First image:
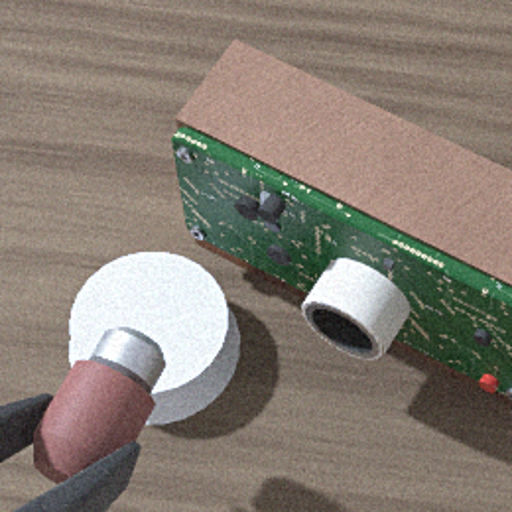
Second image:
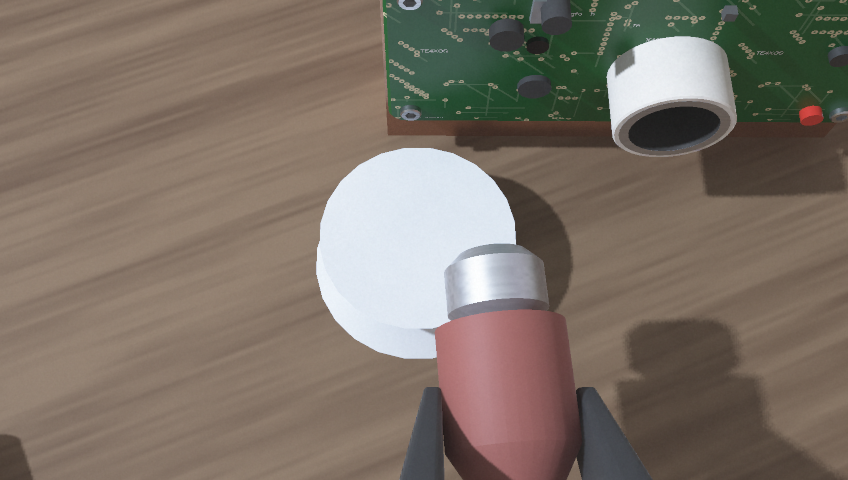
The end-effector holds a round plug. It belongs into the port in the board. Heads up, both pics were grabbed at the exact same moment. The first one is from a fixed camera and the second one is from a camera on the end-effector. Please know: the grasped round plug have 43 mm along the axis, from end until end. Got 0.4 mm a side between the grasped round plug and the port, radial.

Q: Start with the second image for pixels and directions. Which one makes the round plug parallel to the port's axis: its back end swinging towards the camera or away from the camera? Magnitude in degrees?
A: towards, 4°
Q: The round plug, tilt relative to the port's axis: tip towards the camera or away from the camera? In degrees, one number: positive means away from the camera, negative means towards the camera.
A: -4
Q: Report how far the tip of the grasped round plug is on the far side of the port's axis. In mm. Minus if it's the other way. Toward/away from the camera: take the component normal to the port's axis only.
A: -22
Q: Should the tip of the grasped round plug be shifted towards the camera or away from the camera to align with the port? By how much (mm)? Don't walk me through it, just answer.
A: away, 22 mm
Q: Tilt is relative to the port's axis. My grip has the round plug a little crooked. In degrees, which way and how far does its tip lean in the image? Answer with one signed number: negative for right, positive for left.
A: 4°
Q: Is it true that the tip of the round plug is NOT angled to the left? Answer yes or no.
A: no
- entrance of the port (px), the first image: (342, 331)
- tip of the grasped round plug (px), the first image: (140, 340)
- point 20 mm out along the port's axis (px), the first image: (305, 388)
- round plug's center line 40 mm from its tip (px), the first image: (66, 469)
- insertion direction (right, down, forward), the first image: [0.50, -0.76, 0.41]
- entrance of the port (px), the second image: (673, 129)
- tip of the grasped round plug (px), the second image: (492, 255)
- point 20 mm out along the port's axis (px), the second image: (684, 212)
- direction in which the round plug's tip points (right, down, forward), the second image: [-0.08, -0.94, 0.33]
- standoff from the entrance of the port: 35 mm
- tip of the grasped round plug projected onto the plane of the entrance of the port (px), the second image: (486, 97)
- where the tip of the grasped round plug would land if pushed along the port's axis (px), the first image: (209, 242)
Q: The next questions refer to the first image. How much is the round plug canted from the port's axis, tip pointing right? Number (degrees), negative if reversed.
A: -5
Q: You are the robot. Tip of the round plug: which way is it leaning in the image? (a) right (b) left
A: b
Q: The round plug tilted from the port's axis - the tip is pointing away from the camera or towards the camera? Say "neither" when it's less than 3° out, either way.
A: neither
